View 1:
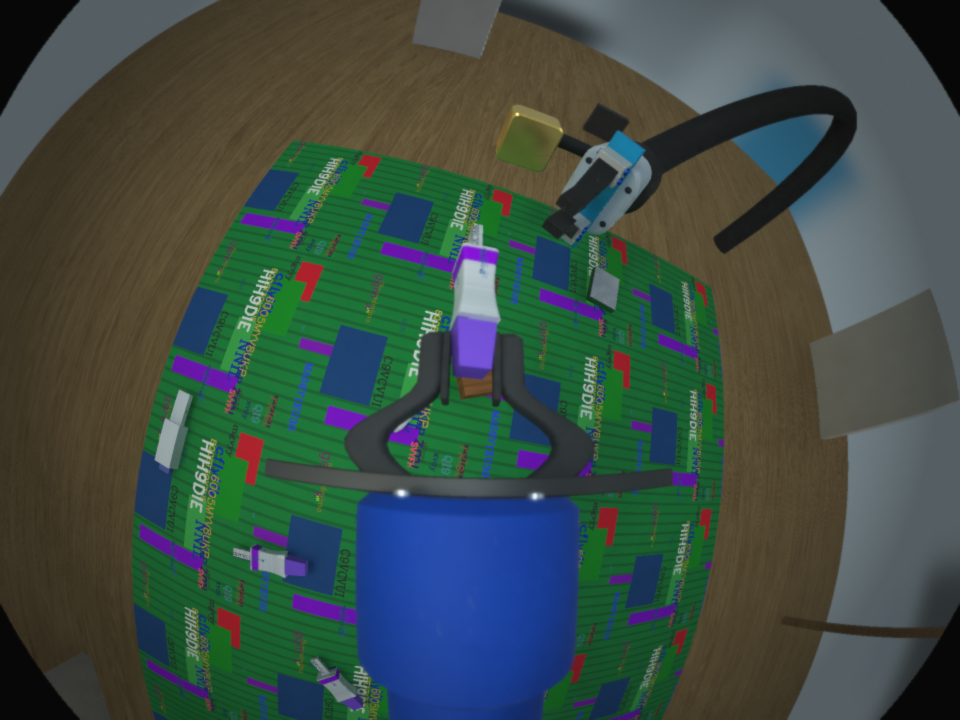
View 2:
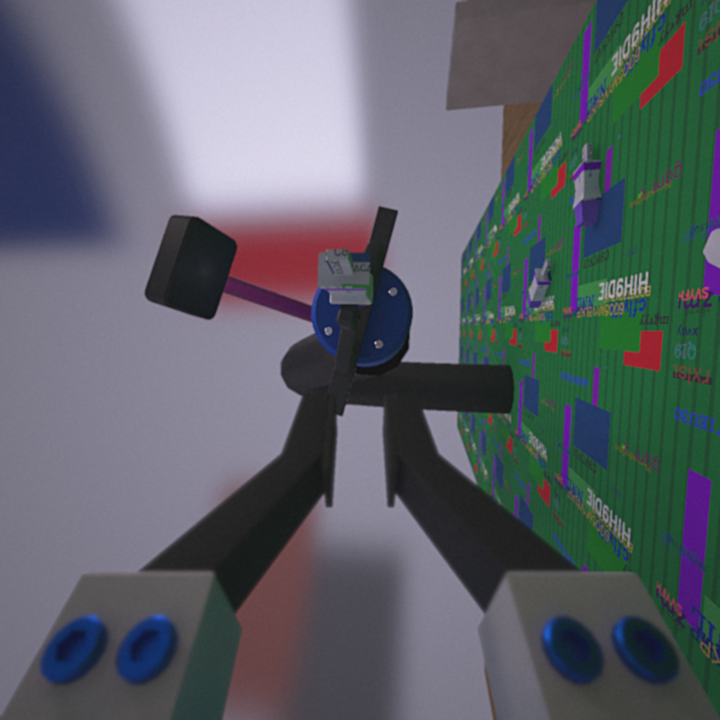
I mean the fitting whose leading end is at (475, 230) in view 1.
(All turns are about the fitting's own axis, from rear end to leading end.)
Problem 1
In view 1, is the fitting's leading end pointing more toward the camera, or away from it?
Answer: away
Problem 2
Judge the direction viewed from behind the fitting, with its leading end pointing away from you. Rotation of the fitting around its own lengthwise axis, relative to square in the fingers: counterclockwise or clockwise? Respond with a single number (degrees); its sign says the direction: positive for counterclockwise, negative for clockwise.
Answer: -14
